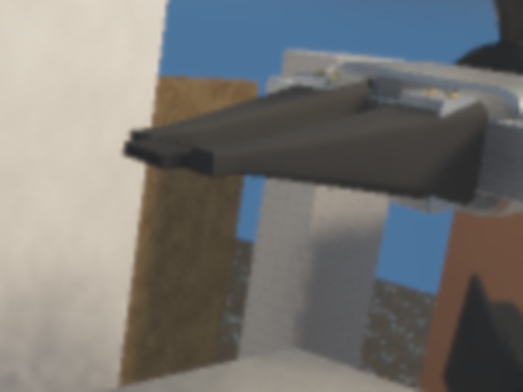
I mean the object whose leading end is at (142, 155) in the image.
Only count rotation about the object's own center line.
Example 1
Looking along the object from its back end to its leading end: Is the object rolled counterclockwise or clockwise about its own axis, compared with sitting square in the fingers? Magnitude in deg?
2° counterclockwise
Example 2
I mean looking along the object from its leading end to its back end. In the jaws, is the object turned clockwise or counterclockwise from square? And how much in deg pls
2° clockwise
